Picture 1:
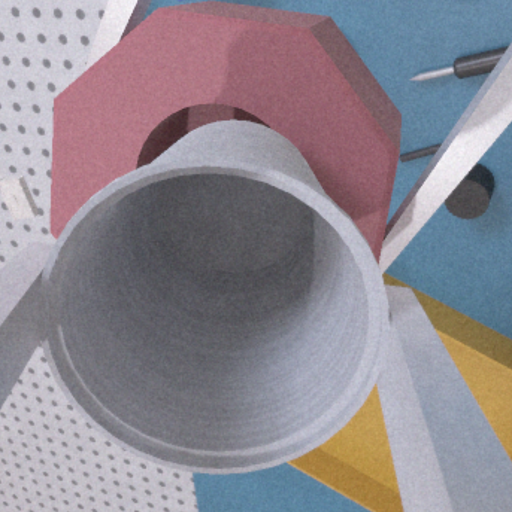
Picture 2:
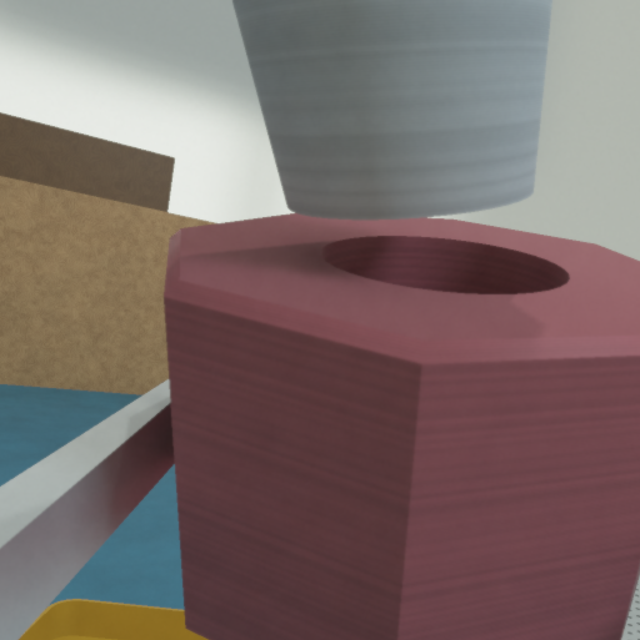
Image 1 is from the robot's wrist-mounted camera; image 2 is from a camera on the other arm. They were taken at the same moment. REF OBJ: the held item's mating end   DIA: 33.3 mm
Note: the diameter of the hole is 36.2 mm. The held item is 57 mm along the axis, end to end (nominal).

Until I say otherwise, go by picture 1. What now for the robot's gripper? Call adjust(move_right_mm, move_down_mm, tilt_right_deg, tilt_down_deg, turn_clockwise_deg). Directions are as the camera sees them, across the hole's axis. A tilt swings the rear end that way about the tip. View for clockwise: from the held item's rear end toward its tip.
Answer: adjust(-6.3, -0.1, -9, -2, 0)
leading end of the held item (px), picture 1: [234, 200]
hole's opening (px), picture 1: [214, 186]
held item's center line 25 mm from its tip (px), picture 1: [226, 244]
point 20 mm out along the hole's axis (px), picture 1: [190, 213]
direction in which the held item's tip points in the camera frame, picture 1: [0.04, -0.35, 0.94]
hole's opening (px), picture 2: [446, 260]
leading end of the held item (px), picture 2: [411, 195]
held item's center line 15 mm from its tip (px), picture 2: [402, 75]
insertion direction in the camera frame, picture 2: [-0.11, 0.92, 0.37]
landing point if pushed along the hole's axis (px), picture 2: [406, 260]
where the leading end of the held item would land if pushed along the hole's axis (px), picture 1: [243, 188]
